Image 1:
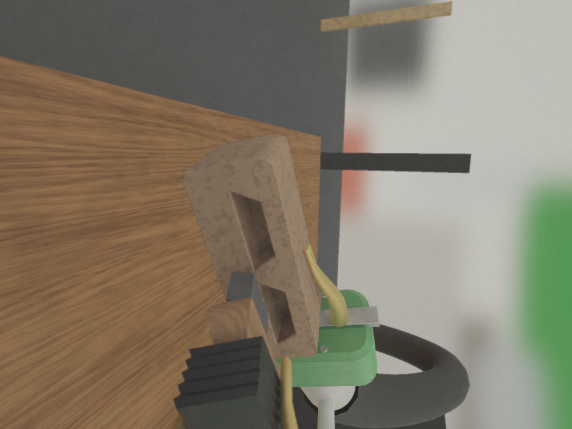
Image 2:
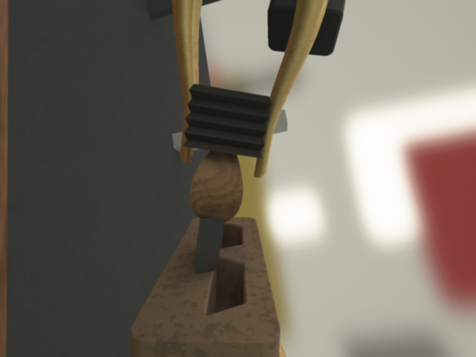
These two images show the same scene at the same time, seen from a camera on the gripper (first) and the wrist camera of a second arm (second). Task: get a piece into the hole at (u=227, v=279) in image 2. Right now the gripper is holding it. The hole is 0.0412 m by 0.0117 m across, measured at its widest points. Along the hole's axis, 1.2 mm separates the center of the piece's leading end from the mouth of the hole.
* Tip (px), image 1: (253, 292)
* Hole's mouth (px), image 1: (278, 315)
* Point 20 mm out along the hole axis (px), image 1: (271, 346)
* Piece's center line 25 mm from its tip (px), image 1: (248, 331)
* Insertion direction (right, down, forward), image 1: [0.14, -0.44, 0.88]
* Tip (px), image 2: (207, 257)
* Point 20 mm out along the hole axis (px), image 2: (228, 227)
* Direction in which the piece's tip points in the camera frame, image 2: [-0.16, 0.97, 0.18]
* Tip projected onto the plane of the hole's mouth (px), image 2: (207, 259)
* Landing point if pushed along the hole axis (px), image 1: (253, 290)
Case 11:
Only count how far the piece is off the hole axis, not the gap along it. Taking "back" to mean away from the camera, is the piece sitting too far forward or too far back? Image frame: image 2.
too far back
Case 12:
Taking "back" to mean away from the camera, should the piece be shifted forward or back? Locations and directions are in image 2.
forward
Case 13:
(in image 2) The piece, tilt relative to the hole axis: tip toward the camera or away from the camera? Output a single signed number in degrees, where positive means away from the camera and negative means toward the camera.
3
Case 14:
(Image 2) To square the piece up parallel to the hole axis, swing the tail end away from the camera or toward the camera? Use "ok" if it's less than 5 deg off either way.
ok
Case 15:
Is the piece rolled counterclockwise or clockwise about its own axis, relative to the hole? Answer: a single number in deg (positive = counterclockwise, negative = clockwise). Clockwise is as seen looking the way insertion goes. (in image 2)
2
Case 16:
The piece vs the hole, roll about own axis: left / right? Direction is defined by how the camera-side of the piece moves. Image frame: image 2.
Right
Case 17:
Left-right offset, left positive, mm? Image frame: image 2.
7.9 mm
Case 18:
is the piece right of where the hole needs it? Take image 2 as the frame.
no
